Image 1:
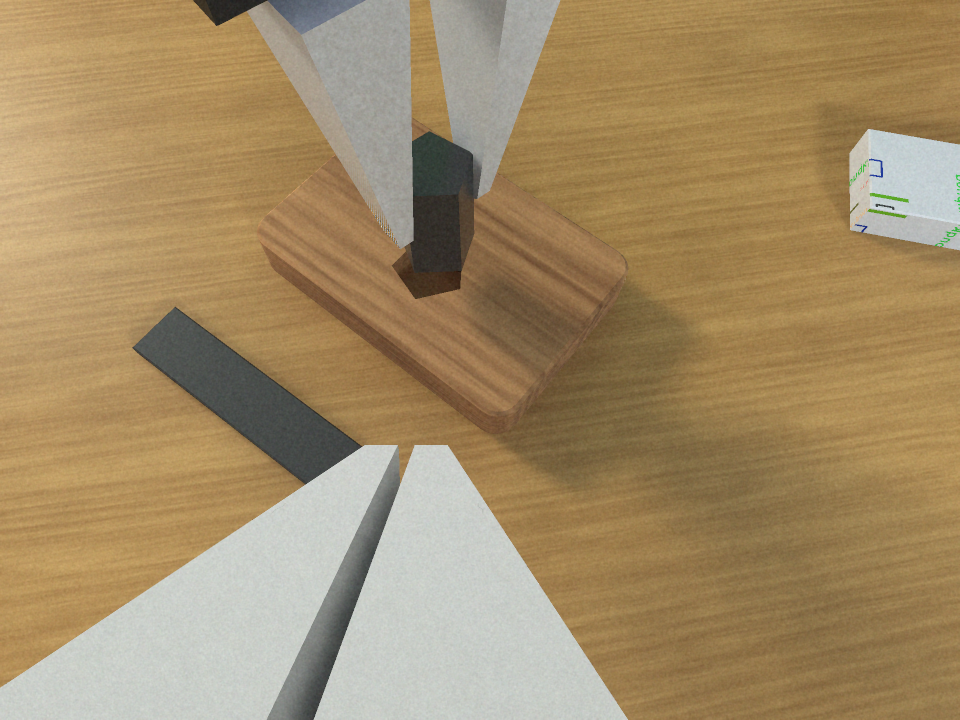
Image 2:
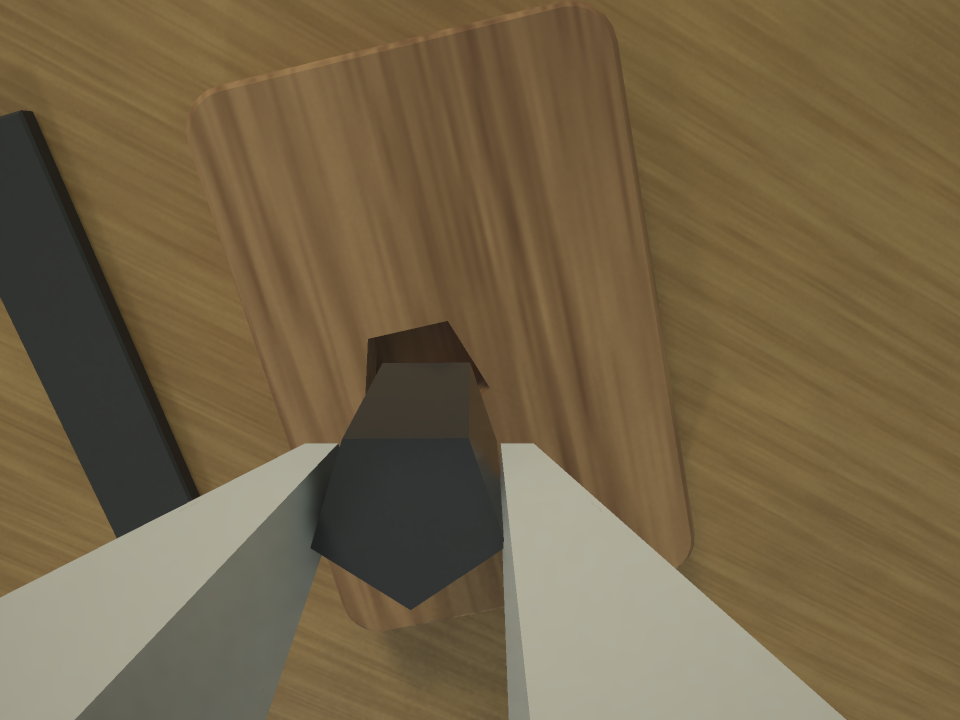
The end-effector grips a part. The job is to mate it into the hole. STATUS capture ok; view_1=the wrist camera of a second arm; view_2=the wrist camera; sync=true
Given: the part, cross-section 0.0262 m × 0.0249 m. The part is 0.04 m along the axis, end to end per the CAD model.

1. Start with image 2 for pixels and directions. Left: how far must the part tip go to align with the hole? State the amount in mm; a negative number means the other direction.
2.6
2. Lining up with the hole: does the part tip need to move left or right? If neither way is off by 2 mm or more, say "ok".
left
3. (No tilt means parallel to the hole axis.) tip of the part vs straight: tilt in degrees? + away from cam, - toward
+2°
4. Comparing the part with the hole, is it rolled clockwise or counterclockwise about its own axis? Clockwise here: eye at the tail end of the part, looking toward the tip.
clockwise
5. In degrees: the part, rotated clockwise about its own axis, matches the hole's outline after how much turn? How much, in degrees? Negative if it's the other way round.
-13
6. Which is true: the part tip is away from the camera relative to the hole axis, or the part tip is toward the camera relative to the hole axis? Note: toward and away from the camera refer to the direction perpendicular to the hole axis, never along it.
away
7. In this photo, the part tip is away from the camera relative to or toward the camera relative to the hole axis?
away
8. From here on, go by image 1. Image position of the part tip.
(437, 245)
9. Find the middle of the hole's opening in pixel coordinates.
(430, 267)
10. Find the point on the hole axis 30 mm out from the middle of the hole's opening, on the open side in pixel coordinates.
(426, 219)
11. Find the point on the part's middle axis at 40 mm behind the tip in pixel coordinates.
(430, 166)
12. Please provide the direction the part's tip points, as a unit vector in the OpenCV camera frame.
[0.01, 0.43, 0.90]
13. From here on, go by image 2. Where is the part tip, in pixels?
(427, 420)
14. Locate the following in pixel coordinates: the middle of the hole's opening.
(421, 382)
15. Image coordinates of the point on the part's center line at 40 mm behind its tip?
(407, 517)
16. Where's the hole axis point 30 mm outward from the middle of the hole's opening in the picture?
(409, 437)
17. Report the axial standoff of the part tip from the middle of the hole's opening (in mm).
15.8 mm
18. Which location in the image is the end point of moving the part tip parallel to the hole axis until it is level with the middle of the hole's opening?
(432, 392)
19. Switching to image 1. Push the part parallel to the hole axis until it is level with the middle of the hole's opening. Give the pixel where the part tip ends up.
(438, 268)
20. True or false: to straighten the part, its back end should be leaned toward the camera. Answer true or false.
true
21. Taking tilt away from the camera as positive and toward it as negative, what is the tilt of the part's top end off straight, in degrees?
+2°
